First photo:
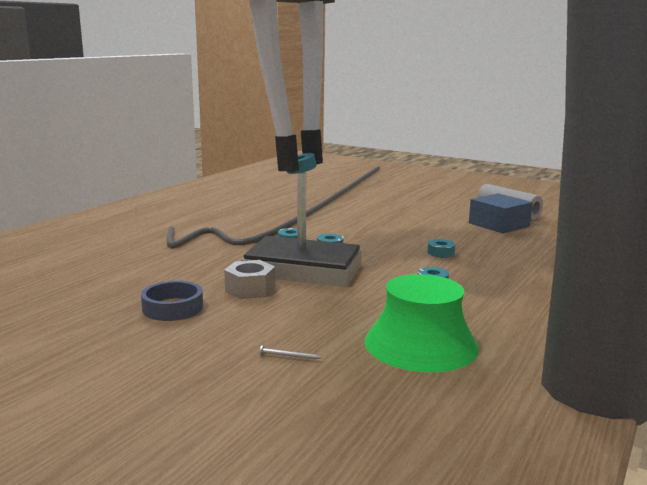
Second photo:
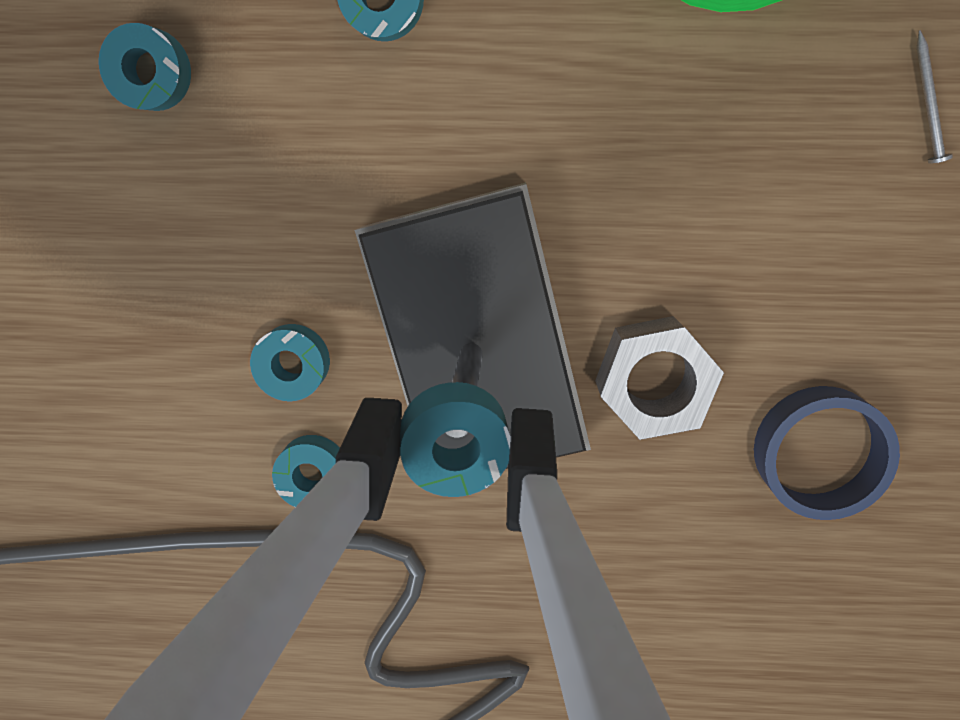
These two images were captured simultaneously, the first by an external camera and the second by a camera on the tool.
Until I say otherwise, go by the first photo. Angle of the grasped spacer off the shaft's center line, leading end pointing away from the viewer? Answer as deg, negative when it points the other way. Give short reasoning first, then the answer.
If it were straight, the grasped spacer would be seen about 78° from end-on
It's seen about 77° from end-on
Its back end leans 78 - 77 = 1° toward the viewer, so its leading end points away from the viewer
=> 1
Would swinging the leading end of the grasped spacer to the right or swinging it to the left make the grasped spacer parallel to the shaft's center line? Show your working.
Leading end at [301, 169]
10 mm back along its center line: [298, 156]
If it were straight, that would be at [301, 156]
The difference has a component of 3.0 px to the left
At about 1.32 px/mm, that's 3.0 / 1.32 = 2.3 mm
Its back end leans asin(2.3 / 10) = 13° that way, so its leading end points to the right
=> Left
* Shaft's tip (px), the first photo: [301, 172]
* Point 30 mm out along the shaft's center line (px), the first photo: [302, 133]
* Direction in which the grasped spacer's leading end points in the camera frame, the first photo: [0.21, 0.92, 0.34]
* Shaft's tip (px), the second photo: [456, 423]
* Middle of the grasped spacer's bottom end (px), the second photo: [453, 428]
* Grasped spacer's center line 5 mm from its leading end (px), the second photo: [455, 440]
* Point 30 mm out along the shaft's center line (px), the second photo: [444, 477]
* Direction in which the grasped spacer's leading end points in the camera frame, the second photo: [-0.10, -0.43, 0.90]
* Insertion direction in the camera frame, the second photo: [0.04, -0.26, 0.96]
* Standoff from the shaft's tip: 2.8 mm
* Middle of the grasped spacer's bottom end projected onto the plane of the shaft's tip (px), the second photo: [454, 424]
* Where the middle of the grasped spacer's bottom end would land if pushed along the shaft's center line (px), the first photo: [301, 172]
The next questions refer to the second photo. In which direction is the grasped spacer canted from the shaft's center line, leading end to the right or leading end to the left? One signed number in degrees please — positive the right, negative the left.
-10
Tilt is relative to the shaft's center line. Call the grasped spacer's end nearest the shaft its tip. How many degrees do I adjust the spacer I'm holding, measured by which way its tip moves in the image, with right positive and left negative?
10°
